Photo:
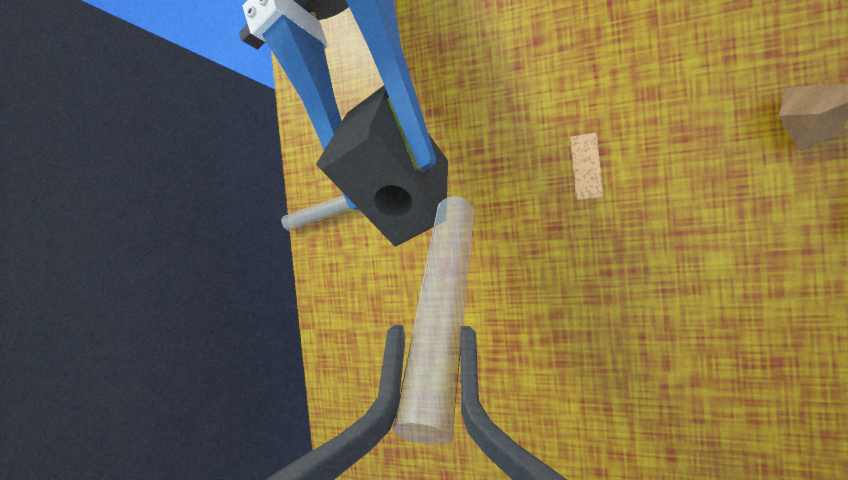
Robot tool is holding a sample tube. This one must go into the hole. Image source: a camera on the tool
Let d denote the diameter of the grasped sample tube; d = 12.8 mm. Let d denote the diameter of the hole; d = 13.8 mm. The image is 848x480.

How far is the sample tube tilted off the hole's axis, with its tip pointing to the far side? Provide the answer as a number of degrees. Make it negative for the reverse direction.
-7
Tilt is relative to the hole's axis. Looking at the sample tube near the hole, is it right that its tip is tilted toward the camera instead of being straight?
Yes
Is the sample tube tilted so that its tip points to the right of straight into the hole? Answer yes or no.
yes
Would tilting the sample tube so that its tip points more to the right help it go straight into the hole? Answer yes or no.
no
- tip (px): (455, 209)
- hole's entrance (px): (393, 201)
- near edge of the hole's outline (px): (394, 185)
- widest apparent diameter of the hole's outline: 38 px
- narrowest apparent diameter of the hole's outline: 31 px
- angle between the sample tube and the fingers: 6°
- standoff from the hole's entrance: 3.3 mm
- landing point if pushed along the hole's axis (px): (455, 203)
